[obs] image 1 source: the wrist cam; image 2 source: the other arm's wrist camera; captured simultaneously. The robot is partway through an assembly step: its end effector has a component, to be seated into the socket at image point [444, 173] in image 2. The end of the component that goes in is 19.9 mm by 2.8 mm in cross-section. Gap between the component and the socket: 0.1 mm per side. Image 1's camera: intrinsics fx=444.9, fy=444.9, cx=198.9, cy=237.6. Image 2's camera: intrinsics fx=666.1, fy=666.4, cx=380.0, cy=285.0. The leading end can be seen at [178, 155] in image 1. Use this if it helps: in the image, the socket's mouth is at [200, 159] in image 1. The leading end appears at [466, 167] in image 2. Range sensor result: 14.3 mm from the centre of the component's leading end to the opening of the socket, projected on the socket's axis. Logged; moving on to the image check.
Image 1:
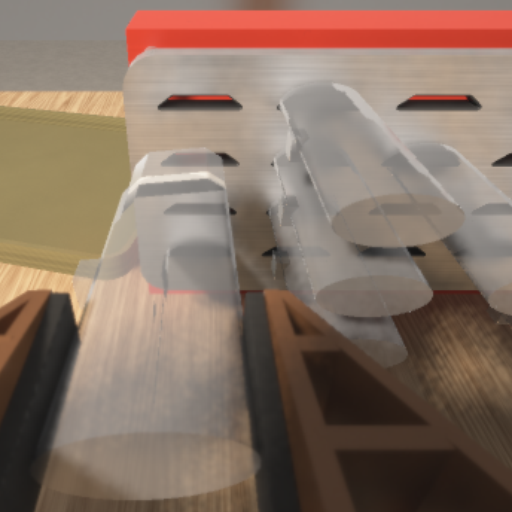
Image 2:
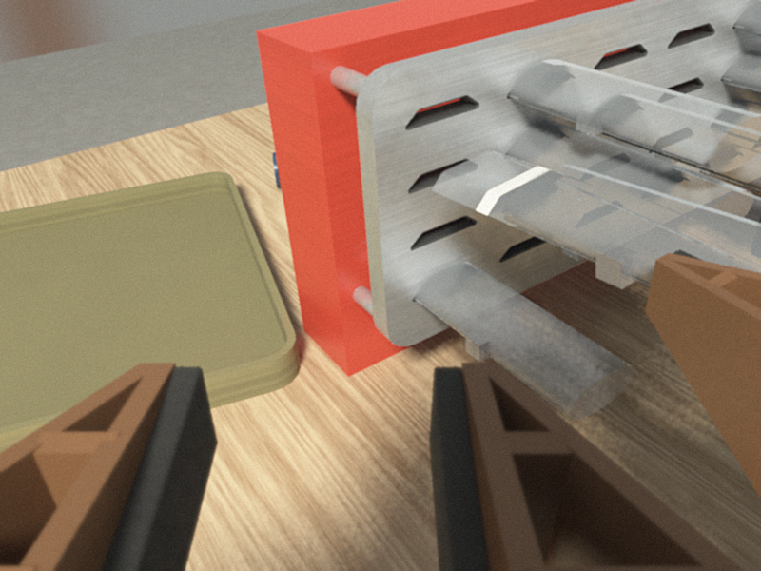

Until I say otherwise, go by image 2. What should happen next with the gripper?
Tilt the component's back end 4° toward the bottom of the picture and 3° away from the viewer, pivoting on its leading end. Roll it 5° clockwise, as seen from its back end. Move the component 3.5 mm toward the bottom of the picture and 8.9 mm away from the viewer. Then slide it straight in.
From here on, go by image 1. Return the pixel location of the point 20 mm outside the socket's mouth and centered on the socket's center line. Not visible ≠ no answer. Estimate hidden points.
[200, 198]
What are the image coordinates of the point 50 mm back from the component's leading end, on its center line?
[163, 289]
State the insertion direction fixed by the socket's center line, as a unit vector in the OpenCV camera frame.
[0.00, -0.59, 0.81]
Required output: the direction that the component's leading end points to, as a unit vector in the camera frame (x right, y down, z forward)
[0.00, -0.52, 0.86]
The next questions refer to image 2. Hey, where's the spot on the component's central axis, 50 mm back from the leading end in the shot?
[673, 243]
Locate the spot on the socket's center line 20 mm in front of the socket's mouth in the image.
[501, 203]
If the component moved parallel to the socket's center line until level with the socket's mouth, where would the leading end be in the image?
[426, 147]
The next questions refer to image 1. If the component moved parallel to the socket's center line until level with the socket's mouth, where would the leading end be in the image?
[180, 130]
